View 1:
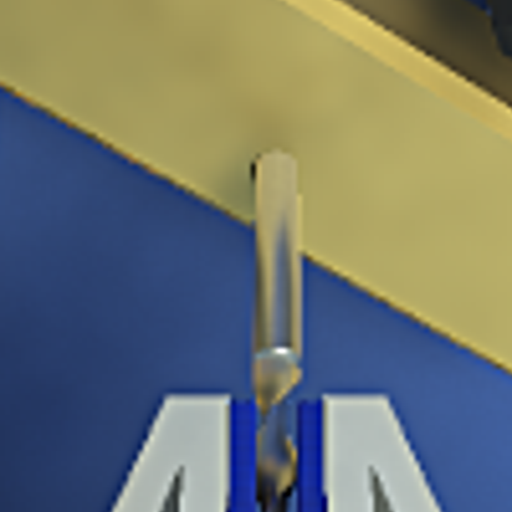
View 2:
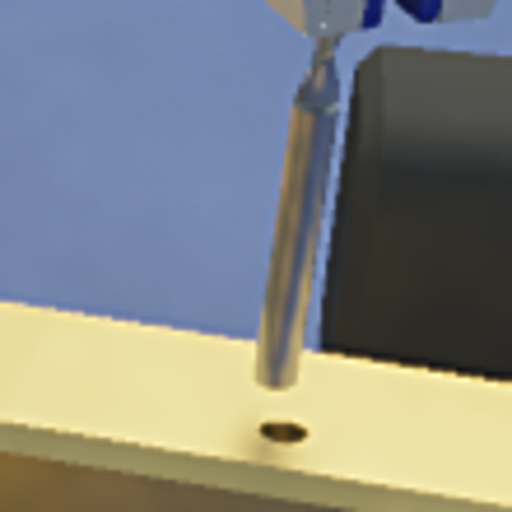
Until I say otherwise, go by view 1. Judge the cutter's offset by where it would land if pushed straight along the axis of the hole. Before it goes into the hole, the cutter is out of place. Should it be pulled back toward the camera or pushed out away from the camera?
Pushed out
